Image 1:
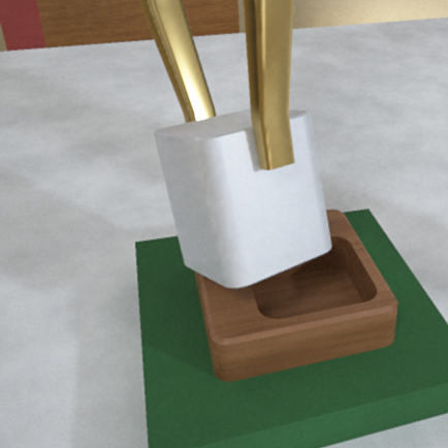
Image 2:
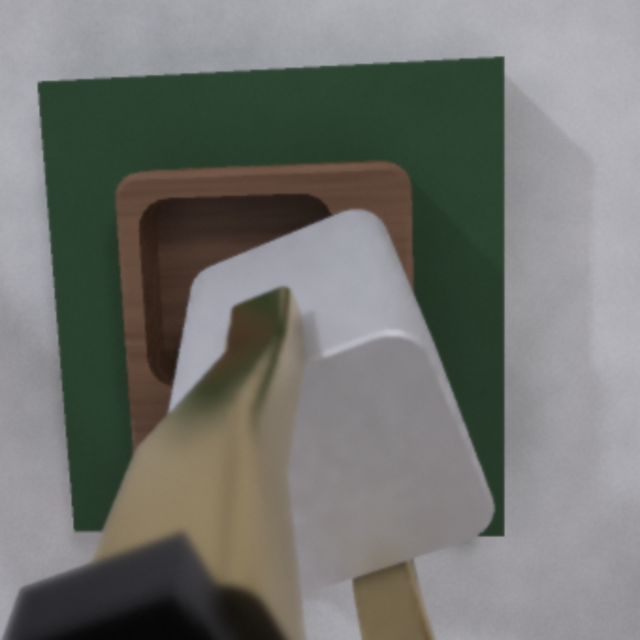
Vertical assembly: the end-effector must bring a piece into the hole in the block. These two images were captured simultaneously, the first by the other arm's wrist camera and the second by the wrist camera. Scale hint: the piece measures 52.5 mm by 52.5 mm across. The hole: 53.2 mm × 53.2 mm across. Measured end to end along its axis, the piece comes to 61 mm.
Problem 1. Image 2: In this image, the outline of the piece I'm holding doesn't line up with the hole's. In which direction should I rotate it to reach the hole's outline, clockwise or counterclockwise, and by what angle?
Clockwise, 21°.
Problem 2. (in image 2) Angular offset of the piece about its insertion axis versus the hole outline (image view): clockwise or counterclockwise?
counterclockwise
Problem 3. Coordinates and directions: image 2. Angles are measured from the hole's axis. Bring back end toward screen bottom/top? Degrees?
Toward screen top, 16°
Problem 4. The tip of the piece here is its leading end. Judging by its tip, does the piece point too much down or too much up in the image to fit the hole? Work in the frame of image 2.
up
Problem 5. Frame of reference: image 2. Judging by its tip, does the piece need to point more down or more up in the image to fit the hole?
down
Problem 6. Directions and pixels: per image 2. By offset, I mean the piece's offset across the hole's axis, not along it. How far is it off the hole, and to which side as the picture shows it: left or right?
21.6 mm to the right
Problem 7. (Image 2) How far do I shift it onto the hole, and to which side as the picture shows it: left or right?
21.6 mm to the left
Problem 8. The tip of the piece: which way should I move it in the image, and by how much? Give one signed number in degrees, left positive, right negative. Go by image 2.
-6°
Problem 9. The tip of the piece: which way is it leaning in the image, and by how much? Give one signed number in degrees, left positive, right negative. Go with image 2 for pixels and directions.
6°
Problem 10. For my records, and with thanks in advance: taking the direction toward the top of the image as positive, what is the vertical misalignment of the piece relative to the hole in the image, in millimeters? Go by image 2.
-5.9 mm
